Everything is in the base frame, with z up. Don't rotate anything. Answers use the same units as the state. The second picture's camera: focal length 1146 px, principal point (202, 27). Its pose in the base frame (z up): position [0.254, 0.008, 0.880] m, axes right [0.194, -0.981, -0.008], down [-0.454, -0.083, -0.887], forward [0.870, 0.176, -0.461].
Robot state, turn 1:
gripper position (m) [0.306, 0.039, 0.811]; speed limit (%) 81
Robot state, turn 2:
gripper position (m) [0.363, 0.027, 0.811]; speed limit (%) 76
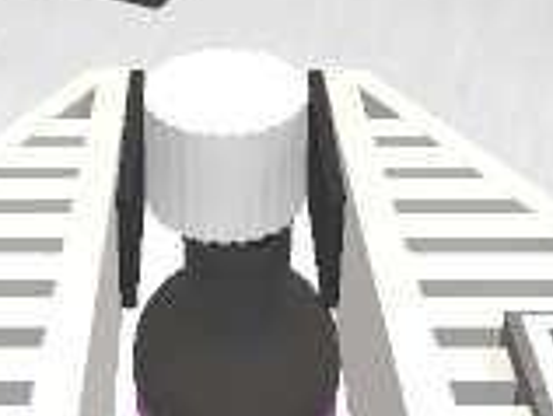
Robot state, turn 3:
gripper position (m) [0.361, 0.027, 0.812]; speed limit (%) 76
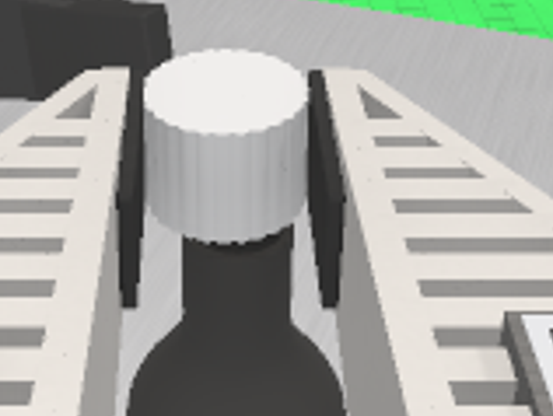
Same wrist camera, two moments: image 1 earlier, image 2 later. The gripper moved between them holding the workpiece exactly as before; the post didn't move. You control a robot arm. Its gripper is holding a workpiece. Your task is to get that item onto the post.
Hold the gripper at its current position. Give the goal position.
[0.361, 0.027, 0.812]

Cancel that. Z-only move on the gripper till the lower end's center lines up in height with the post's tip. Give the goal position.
[0.361, 0.027, 0.807]

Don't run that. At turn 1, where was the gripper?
[0.306, 0.039, 0.811]
